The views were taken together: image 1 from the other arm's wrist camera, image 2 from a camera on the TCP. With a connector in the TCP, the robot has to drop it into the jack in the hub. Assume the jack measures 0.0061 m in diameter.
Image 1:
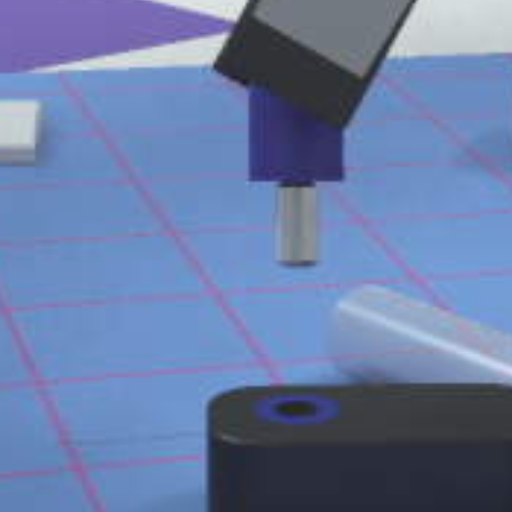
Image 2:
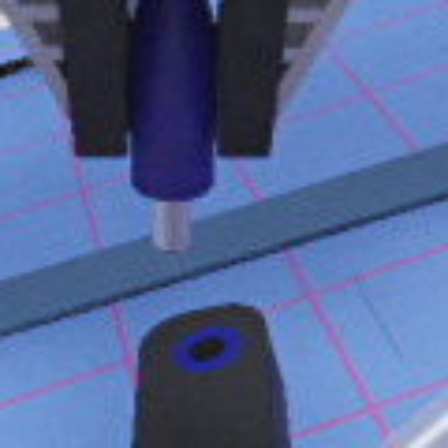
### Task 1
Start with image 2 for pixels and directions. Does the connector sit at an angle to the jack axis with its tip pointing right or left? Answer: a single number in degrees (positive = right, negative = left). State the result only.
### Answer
-16
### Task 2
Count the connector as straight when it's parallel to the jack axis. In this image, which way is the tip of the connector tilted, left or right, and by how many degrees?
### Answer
Left, 16 degrees
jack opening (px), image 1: (296, 409)
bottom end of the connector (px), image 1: (297, 266)
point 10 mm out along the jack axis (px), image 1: (296, 337)
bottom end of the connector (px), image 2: (172, 245)
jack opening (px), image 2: (206, 349)
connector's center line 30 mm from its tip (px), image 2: (173, 60)
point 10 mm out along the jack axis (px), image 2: (189, 297)
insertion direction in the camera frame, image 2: [0.25, 0.85, 0.45]
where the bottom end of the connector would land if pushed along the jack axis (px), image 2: (206, 349)
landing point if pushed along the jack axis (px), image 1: (297, 409)
